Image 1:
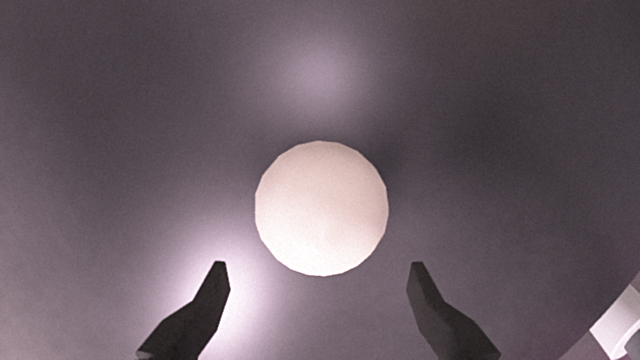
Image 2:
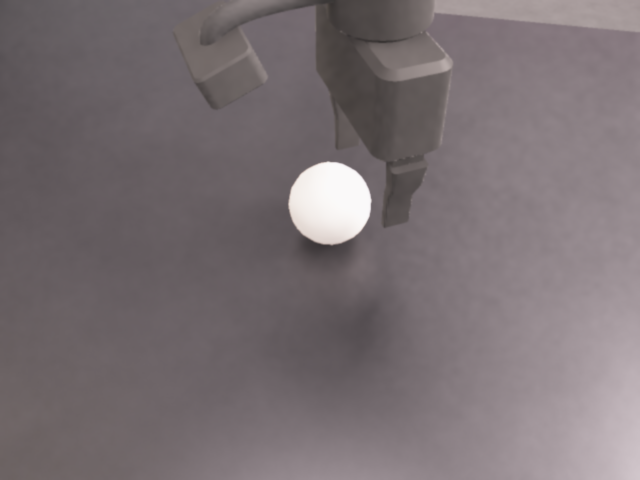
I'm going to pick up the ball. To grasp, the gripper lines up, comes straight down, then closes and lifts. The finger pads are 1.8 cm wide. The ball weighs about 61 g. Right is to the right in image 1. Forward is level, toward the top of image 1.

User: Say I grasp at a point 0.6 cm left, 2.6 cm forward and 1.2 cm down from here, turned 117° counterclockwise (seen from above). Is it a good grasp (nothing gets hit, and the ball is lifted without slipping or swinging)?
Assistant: Yes
